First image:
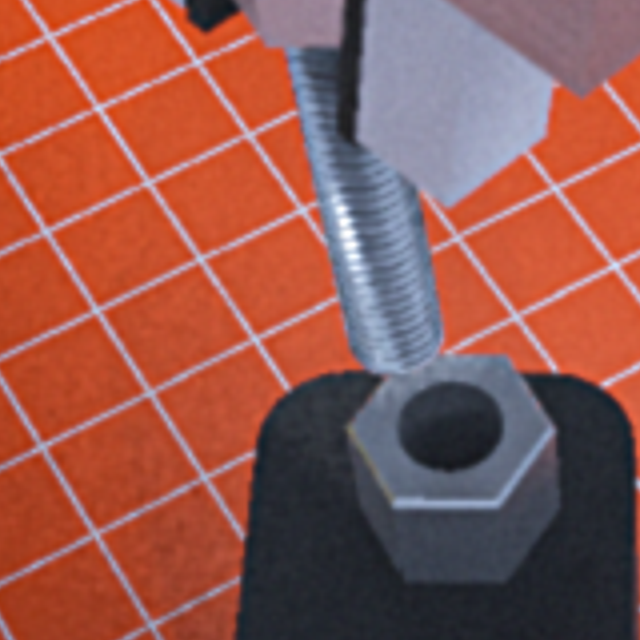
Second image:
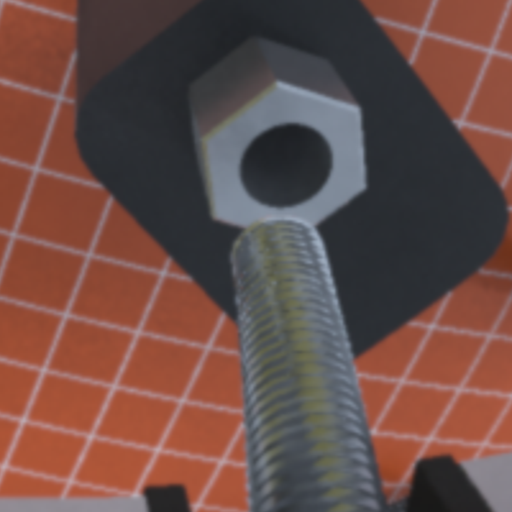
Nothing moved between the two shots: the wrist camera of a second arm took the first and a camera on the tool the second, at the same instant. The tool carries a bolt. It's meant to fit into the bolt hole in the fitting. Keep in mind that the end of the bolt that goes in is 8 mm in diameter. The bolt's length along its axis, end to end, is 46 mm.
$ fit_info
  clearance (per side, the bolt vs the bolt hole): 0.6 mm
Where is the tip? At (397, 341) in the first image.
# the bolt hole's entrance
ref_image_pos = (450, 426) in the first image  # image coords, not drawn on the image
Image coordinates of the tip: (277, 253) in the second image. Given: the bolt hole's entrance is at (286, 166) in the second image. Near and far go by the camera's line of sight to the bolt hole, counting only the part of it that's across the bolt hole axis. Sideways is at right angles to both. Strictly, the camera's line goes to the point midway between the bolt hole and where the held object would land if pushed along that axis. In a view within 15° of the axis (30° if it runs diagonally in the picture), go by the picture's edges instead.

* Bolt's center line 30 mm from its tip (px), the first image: (346, 87)
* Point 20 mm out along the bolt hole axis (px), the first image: (434, 294)
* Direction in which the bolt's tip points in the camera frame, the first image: [0.04, 0.63, 0.77]
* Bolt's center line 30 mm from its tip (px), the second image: (314, 490)
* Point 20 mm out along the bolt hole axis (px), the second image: (333, 277)
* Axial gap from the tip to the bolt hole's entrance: 12.6 mm
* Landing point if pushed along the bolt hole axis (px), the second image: (254, 185)
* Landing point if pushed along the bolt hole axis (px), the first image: (408, 422)
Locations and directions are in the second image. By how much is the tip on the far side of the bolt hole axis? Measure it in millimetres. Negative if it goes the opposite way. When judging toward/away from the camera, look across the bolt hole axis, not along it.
0.7
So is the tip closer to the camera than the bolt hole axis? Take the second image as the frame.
No
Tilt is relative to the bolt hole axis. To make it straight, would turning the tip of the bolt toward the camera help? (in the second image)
Yes
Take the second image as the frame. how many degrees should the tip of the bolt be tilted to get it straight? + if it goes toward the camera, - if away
+4°
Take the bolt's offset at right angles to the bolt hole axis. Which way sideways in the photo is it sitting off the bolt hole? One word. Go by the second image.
left
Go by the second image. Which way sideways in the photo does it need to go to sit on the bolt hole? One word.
right
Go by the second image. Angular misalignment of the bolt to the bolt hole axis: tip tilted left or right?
Right
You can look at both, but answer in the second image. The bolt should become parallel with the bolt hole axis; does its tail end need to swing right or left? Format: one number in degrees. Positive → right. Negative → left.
4
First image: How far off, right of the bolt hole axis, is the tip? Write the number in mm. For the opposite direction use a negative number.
-3.5
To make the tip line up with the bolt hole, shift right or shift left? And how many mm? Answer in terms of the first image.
Right, 3.5 mm
